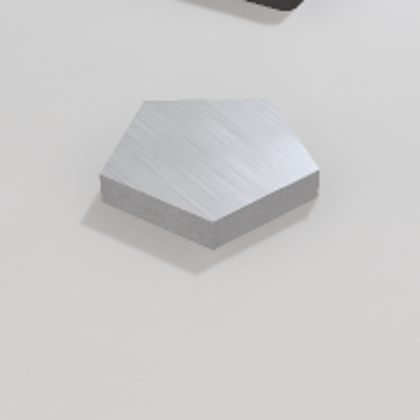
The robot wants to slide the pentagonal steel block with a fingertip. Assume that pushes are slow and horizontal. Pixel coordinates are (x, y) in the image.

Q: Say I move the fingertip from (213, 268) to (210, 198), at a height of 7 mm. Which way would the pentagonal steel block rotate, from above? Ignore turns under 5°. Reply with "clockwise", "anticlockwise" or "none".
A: none
